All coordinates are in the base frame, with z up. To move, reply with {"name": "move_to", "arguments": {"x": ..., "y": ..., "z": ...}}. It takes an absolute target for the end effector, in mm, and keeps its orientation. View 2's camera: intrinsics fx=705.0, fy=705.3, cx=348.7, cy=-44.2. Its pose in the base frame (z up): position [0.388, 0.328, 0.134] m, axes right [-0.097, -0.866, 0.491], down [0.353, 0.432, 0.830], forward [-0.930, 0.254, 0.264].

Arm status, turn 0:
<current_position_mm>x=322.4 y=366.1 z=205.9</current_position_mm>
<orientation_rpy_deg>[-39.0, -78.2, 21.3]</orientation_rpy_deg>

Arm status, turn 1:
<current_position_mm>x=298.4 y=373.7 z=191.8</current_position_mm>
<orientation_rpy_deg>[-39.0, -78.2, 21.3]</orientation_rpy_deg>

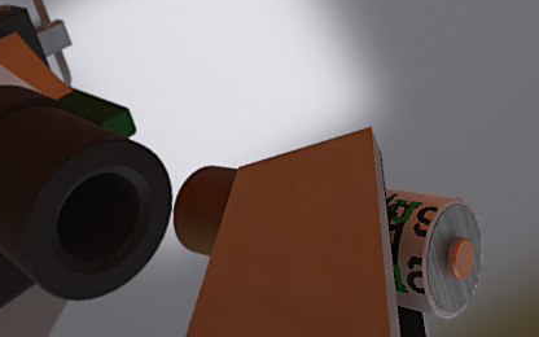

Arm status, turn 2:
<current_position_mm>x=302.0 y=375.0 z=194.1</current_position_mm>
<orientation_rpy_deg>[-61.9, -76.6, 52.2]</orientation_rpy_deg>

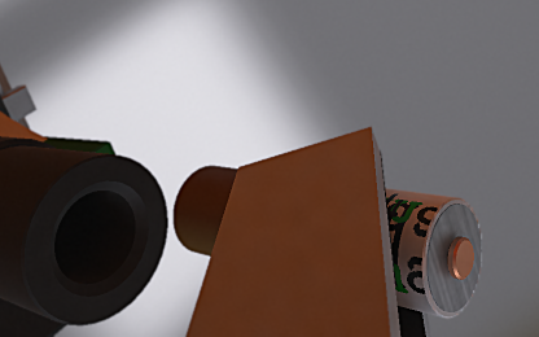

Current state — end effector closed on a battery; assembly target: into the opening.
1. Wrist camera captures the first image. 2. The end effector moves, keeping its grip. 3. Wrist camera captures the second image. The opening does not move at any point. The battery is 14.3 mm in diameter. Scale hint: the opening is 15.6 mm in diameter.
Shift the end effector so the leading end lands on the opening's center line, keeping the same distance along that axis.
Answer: {"name": "move_to", "arguments": {"x": 311.6, "y": 380.0, "z": 192.1}}
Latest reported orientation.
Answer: [-61.9, -76.6, 52.2]
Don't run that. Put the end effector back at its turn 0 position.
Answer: {"name": "move_to", "arguments": {"x": 322.4, "y": 366.1, "z": 205.9}}
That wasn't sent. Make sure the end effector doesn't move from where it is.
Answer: {"name": "move_to", "arguments": {"x": 302.0, "y": 375.0, "z": 194.1}}
